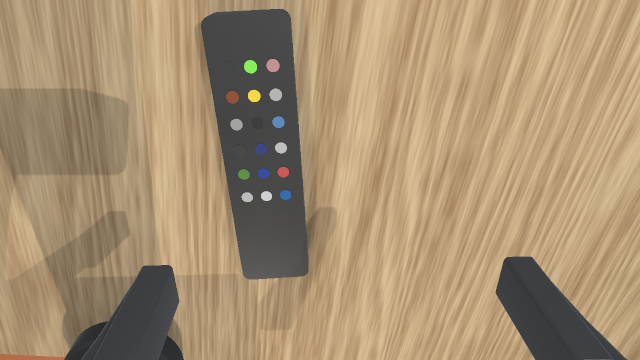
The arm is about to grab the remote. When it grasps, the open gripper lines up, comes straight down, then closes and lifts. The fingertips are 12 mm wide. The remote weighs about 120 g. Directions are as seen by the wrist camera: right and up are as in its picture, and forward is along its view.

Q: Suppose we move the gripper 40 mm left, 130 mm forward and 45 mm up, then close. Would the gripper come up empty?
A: No.

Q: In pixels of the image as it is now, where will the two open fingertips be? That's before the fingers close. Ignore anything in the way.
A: [185, 156] and [341, 153]
